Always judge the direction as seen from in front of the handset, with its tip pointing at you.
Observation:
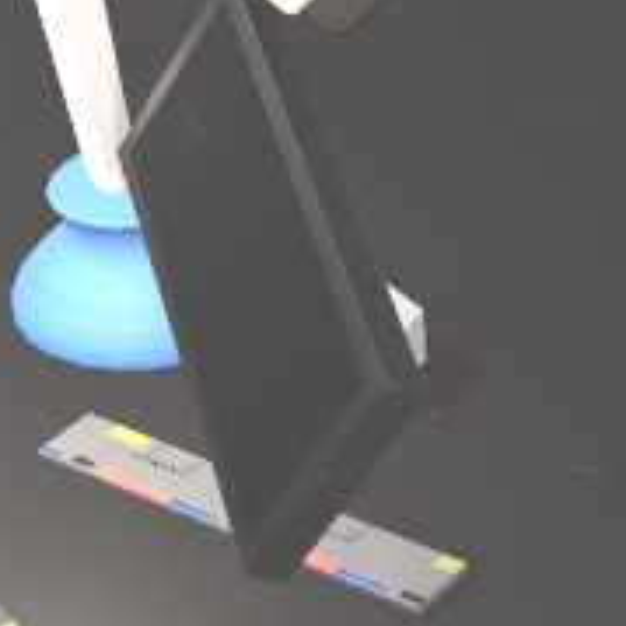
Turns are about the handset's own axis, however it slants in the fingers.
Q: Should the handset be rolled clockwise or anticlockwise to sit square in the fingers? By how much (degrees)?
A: clockwise, 11 degrees

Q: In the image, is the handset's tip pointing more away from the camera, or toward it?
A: toward

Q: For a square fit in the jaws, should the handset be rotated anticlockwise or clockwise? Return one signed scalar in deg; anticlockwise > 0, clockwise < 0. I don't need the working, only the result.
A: -11
